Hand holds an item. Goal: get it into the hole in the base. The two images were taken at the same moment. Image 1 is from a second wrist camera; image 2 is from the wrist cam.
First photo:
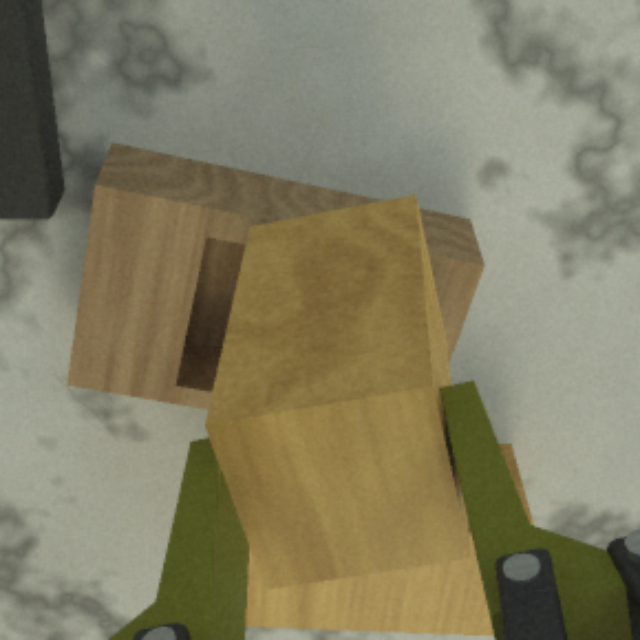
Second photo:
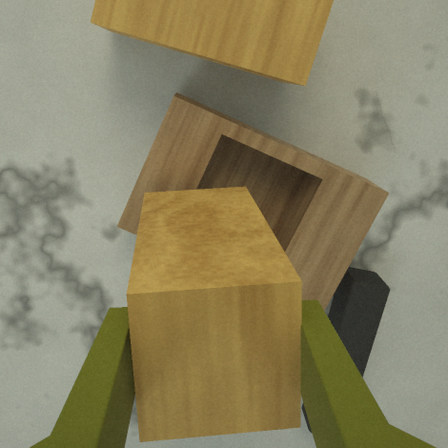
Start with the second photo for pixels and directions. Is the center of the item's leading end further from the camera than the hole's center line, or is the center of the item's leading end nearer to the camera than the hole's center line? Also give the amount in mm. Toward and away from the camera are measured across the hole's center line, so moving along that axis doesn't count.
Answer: Further, 7.0 mm
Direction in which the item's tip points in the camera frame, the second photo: [-0.07, -0.23, 0.97]
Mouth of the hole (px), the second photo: (248, 206)
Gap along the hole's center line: 2.8 mm
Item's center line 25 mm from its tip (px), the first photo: (348, 346)
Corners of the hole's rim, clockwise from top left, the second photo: (221, 134), (322, 179), (273, 273), (176, 232)
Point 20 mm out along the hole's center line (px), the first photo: (276, 383)

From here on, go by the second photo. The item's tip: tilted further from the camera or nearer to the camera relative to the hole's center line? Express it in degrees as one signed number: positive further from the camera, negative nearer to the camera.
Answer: -2

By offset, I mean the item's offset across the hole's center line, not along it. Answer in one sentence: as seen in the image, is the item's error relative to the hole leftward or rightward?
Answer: Its error is leftward.

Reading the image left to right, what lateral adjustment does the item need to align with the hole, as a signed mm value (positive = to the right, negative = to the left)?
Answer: +19.8 mm
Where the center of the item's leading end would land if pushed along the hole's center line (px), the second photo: (197, 234)
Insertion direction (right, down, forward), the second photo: [-0.01, -0.20, 0.98]
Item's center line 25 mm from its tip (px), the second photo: (202, 268)
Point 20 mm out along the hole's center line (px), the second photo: (255, 225)
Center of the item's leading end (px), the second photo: (197, 236)
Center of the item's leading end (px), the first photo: (350, 283)

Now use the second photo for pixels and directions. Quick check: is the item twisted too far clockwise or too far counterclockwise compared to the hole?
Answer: counterclockwise

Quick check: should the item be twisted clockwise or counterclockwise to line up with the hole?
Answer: clockwise
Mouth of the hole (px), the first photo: (278, 331)
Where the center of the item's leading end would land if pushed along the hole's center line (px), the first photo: (350, 277)

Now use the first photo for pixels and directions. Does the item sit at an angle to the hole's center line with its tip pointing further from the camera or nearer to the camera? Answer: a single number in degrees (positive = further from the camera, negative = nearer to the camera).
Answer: 1

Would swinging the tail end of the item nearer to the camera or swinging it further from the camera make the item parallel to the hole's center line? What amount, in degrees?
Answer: Further, 1°
